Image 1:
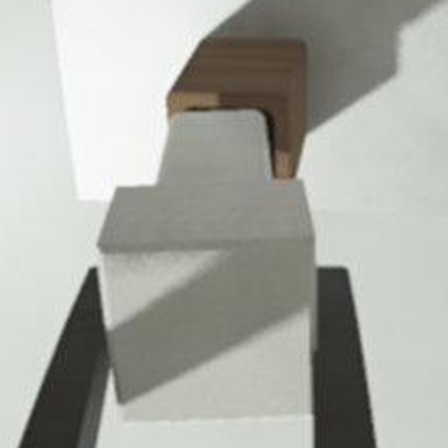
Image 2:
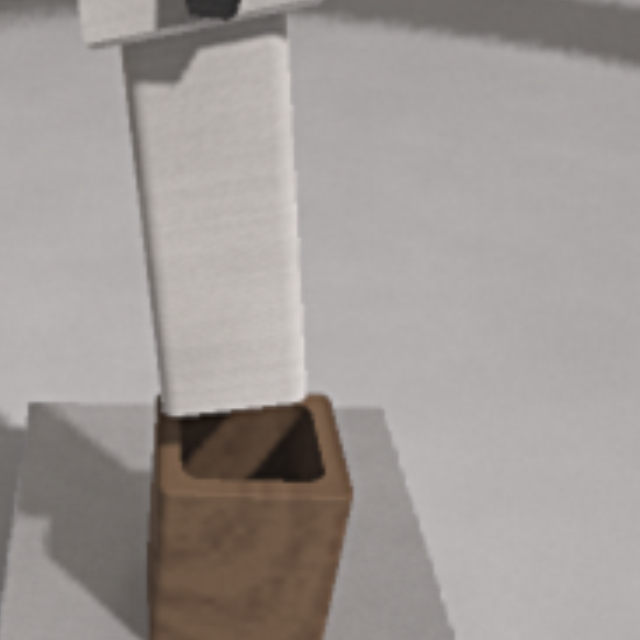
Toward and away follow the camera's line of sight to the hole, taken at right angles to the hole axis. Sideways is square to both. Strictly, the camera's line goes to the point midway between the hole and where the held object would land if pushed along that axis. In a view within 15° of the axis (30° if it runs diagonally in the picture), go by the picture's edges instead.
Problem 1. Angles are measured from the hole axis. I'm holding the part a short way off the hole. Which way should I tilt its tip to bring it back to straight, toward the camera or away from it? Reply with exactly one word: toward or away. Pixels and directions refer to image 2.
away

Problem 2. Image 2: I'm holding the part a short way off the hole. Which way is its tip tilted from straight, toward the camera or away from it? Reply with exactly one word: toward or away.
toward

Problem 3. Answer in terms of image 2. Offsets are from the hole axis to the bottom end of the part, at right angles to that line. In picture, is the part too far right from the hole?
No

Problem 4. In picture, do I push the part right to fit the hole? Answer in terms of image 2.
Yes

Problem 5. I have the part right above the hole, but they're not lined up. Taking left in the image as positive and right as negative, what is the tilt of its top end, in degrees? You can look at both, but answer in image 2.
10°

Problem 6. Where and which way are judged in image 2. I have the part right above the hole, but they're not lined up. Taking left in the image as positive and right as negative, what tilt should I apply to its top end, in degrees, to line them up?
-10°
